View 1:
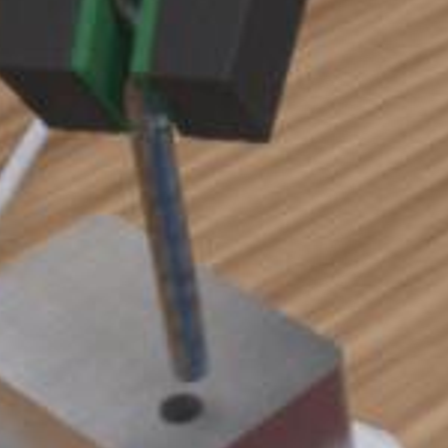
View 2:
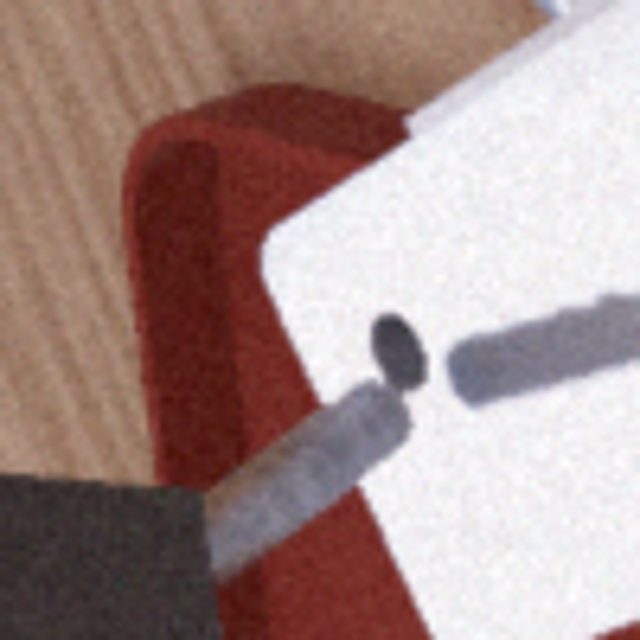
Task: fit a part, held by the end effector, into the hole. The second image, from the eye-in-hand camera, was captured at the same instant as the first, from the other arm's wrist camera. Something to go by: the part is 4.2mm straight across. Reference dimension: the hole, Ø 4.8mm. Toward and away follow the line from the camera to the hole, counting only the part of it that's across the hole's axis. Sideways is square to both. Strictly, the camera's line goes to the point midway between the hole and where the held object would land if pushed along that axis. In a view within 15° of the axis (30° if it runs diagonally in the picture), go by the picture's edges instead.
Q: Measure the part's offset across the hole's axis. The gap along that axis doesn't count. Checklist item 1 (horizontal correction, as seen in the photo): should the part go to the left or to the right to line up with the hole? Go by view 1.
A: Left
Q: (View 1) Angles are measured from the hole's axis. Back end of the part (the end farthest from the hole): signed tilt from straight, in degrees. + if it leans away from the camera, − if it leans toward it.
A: 15°
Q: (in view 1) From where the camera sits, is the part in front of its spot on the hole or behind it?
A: behind
